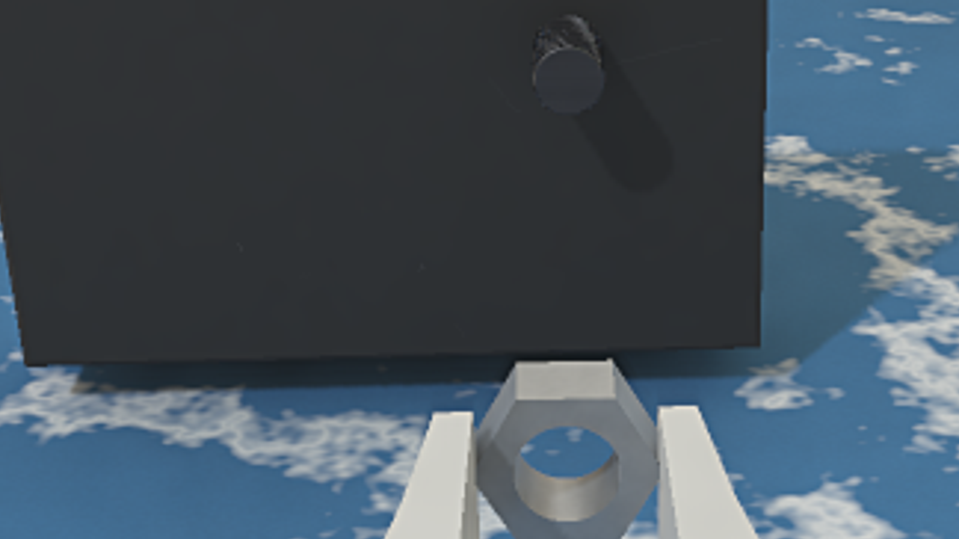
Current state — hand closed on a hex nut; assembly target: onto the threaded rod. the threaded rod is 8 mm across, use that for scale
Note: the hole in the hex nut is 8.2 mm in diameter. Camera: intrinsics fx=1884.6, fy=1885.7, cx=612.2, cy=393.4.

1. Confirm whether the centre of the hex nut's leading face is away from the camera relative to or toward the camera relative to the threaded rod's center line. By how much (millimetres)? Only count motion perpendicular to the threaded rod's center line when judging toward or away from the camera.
9.0 mm away
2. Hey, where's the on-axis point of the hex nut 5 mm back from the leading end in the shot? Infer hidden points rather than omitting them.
(567,463)
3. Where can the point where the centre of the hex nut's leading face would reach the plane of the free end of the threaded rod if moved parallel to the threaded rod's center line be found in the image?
(559,161)
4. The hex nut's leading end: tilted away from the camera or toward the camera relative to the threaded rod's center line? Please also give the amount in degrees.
0 degrees
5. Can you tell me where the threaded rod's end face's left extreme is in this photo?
(533,82)
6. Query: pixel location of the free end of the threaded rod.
(568,81)
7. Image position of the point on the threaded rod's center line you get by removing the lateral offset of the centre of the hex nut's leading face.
(579,329)
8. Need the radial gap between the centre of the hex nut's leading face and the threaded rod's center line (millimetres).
9.1
